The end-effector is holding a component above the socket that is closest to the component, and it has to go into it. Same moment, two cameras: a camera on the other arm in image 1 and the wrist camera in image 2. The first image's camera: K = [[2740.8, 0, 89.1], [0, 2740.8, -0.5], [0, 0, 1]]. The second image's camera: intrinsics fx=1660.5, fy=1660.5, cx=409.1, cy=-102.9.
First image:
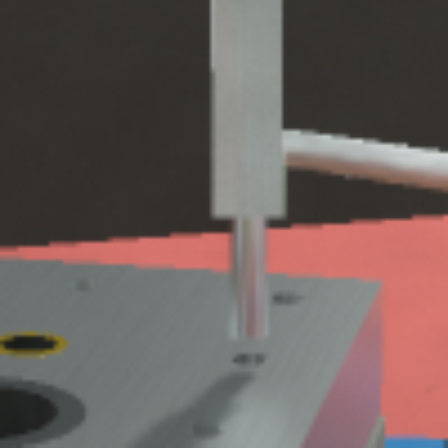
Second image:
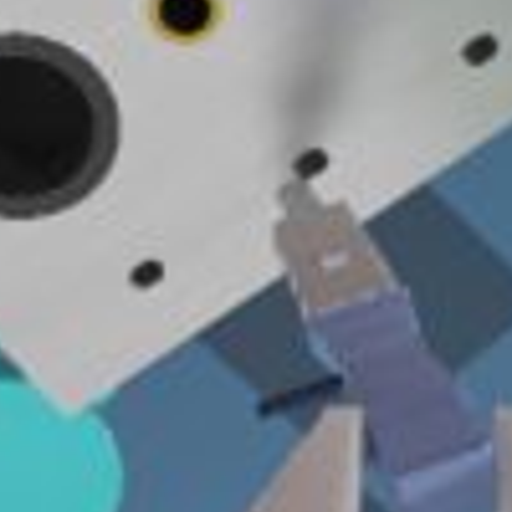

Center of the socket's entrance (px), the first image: (249, 359)
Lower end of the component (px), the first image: (248, 337)
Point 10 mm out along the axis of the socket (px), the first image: (249, 269)
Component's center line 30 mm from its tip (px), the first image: (247, 56)
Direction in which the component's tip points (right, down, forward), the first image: [0.00, 1.00, -0.06]
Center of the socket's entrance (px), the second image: (311, 163)
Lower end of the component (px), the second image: (294, 192)
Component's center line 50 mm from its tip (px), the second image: (385, 369)
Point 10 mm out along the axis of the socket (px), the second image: (313, 204)
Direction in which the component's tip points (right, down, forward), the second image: [-0.23, -0.14, 0.96]
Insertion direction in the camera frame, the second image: [-0.08, -0.31, 0.95]
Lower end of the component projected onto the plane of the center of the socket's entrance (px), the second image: (293, 179)
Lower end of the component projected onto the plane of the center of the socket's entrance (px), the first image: (247, 367)
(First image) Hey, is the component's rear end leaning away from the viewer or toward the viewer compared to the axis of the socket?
Away
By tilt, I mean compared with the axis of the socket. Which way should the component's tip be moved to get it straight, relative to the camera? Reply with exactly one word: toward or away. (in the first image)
away
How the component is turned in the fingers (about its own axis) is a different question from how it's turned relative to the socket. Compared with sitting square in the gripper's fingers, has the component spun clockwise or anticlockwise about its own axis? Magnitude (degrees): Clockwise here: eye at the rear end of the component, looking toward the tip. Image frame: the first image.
Hard to tell from this view: probably between 8 degrees anticlockwise and 43 degrees anticlockwise. I'd look again from closer, or from another side.
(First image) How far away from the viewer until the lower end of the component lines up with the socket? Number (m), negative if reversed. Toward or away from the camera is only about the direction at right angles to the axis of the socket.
0.0028
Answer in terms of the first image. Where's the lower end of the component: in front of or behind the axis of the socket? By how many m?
In front, 0.0028 m
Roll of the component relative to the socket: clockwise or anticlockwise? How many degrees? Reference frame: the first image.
Can't tell exactly from this view: somewhere between 51 degrees clockwise and 17 degrees clockwise. I'd look again from closer, or from another side.
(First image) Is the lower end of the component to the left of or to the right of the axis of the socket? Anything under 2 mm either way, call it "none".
none
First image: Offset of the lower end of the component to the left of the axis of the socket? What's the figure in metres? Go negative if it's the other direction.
0.0001
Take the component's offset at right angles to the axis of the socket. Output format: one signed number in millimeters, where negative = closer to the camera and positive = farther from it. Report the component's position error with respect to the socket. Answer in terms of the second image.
1.9
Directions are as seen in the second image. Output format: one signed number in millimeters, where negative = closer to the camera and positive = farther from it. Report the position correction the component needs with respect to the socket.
-1.9
